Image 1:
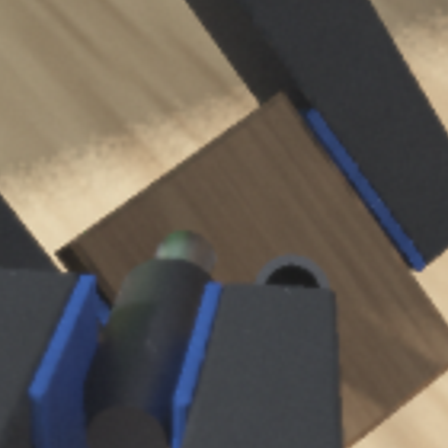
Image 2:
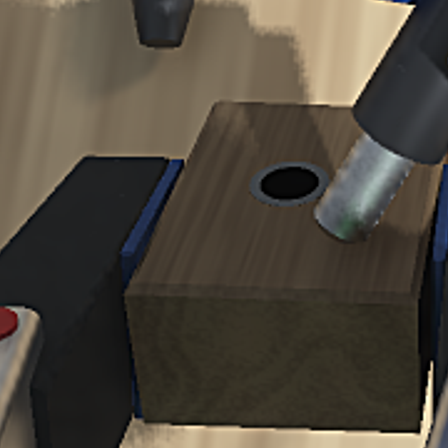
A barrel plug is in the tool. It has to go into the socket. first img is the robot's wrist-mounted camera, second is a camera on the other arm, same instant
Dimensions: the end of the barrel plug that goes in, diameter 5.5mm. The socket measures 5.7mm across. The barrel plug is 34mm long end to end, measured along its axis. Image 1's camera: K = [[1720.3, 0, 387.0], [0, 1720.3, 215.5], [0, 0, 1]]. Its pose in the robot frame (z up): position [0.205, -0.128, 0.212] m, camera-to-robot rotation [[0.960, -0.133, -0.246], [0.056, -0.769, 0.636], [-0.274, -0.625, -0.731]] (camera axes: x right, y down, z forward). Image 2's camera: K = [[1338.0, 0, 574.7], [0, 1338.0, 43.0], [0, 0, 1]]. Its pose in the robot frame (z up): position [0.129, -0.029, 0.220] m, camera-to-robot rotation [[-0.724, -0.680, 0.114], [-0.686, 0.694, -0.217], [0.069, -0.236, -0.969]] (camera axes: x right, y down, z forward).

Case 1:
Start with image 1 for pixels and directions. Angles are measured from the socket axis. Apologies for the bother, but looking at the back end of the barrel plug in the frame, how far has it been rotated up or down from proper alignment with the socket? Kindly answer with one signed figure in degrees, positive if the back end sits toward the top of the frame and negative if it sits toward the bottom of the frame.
-28°
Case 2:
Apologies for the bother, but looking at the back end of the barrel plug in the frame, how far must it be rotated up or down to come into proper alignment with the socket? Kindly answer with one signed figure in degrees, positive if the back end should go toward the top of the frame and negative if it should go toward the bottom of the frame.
+28°
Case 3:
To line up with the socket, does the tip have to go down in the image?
Yes
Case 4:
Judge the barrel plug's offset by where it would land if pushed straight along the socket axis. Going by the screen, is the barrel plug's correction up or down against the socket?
The correction is down on the screen.
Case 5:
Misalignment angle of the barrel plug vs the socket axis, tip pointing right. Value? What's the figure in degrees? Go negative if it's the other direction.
16
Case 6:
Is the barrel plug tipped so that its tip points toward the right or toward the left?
Its tip points toward the right.
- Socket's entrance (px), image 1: [291, 294]
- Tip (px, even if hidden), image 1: [187, 253]
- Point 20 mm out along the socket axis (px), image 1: [344, 285]
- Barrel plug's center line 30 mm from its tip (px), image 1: [135, 412]
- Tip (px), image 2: [336, 230]
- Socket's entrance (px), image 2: [289, 183]
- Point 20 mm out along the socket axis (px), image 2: [275, 0]
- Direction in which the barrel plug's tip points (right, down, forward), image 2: [-0.53, 0.82, 0.21]
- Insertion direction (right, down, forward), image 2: [-0.04, 0.88, 0.48]
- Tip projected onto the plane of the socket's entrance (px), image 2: [337, 243]
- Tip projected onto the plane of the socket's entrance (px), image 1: [185, 254]
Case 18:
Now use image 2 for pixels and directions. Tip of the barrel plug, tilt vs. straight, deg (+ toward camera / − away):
7°
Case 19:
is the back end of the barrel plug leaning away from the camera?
yes
